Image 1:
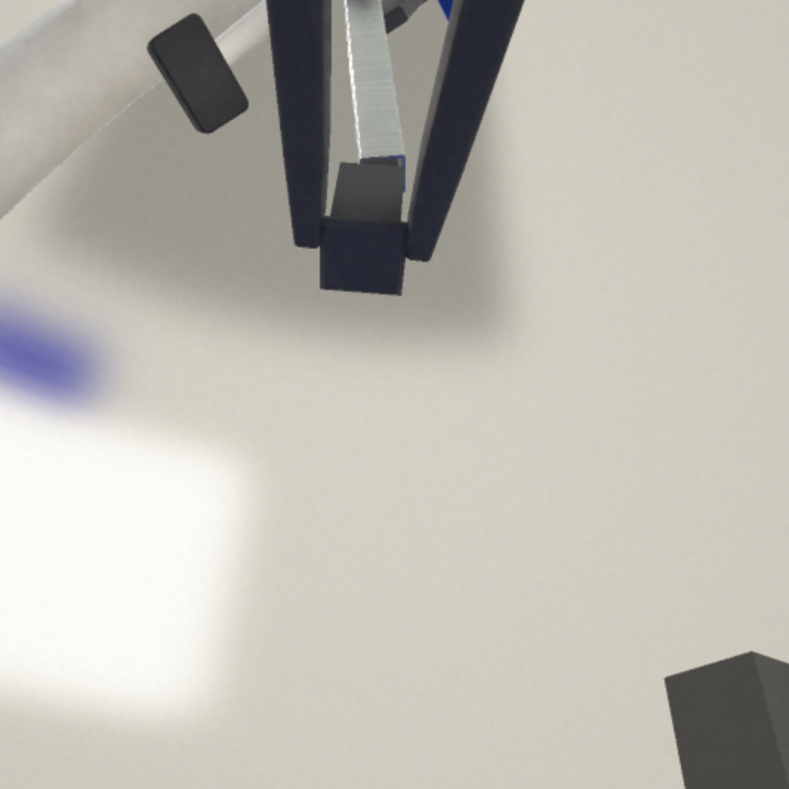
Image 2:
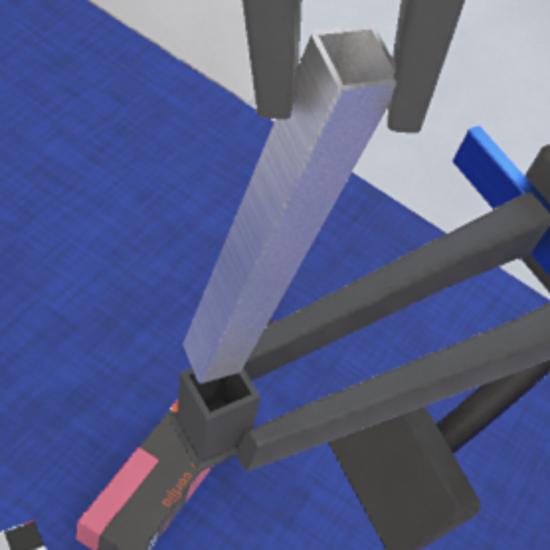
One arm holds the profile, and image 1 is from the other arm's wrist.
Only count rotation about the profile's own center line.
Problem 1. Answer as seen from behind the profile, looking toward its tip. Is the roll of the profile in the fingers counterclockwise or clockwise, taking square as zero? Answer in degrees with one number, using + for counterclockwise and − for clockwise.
+30

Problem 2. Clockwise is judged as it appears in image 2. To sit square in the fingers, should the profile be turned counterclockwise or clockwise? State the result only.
Clockwise

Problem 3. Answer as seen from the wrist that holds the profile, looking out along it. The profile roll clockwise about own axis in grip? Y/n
No

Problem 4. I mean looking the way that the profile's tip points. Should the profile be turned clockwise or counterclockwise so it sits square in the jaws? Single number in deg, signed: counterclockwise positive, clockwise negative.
-30
